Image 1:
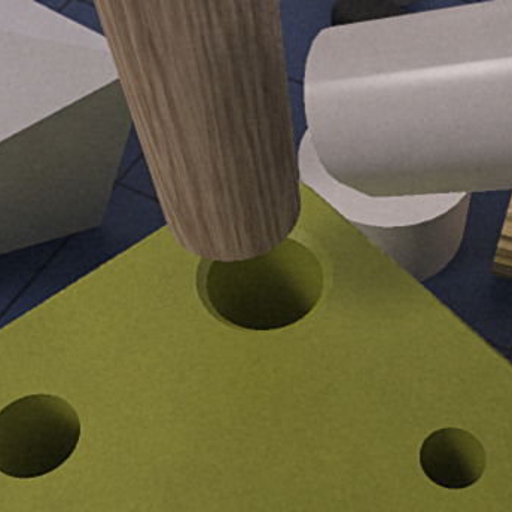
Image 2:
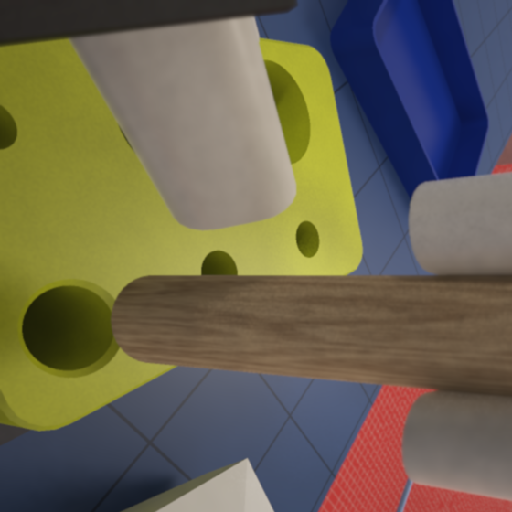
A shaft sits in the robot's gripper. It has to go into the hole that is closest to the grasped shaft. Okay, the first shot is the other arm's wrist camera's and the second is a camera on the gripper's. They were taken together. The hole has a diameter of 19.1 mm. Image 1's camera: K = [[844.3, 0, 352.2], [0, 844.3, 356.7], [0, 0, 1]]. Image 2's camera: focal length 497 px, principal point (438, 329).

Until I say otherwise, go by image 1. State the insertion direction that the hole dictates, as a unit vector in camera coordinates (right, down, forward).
[-0.01, 0.51, 0.86]

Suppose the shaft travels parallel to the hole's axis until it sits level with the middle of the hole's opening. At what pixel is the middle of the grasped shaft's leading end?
(247, 293)

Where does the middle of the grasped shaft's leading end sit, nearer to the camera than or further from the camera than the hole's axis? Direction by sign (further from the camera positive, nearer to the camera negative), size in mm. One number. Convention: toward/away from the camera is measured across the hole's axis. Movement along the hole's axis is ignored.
-3

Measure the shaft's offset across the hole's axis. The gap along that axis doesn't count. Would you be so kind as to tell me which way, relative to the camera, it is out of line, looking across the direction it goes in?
Toward the camera

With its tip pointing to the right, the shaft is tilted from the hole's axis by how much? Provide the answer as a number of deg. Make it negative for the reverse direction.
2

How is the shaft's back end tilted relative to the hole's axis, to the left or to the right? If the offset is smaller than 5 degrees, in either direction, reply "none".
none

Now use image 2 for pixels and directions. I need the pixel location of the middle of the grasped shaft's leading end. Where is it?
(154, 319)

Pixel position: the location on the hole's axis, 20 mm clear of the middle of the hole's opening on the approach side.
(135, 331)

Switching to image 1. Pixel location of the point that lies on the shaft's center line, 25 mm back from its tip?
(201, 60)

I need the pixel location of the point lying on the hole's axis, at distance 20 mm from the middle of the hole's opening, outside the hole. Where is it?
(253, 191)

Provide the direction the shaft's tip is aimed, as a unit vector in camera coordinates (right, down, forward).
[0.02, 0.50, 0.86]

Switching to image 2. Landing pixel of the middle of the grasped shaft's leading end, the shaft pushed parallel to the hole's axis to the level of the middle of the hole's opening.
(92, 317)

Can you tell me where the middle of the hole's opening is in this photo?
(75, 328)

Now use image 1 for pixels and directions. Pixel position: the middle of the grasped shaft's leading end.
(233, 206)

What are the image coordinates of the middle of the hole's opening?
(264, 275)
